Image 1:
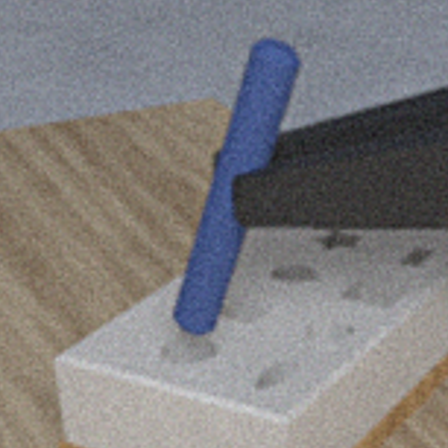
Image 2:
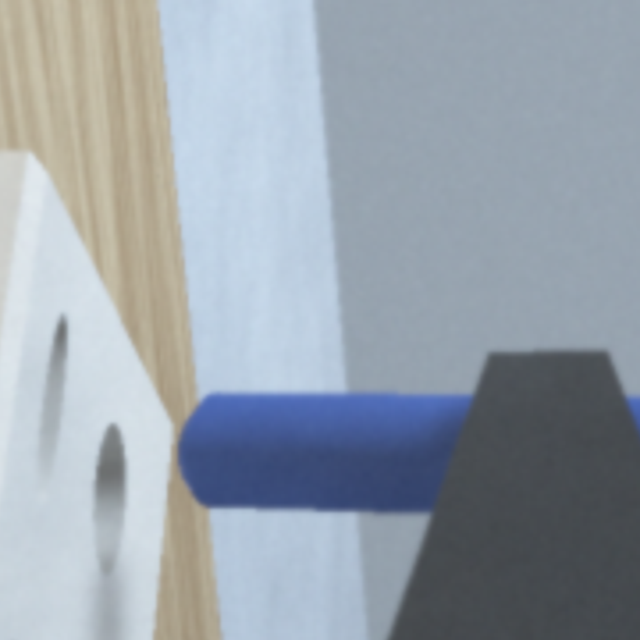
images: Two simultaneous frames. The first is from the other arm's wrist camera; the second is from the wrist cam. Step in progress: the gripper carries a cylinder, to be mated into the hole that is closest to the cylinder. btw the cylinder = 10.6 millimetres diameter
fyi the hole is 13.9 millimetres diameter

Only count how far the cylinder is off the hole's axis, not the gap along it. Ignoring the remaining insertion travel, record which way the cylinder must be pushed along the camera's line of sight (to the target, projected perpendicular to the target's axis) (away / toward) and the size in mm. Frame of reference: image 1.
Away, 4.9 mm
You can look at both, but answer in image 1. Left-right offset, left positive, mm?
-1.1 mm
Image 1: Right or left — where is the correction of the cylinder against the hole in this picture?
Left
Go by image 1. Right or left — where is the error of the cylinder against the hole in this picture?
Right
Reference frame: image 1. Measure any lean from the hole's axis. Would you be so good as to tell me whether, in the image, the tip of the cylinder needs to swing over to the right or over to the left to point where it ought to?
It needs to swing 19° over to the right.
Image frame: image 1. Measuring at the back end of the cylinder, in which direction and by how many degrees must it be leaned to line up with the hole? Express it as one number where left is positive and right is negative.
+19°
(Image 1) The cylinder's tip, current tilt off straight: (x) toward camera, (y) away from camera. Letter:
y
